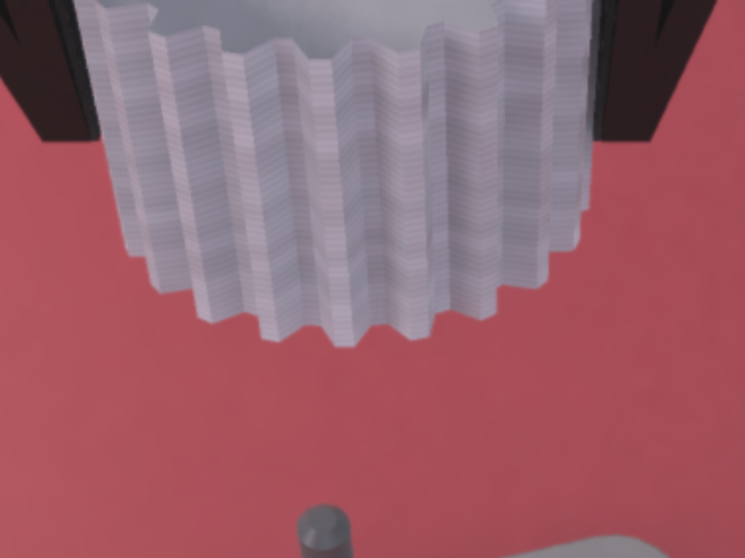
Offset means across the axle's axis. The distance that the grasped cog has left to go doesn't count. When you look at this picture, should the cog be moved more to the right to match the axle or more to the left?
left
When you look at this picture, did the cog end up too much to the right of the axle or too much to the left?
right
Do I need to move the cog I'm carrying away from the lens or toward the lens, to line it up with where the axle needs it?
I need to move it toward the lens.
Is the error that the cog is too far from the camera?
Yes
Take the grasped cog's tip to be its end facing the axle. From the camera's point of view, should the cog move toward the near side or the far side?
Toward the near side.
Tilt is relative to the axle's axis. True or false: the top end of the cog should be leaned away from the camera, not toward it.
False
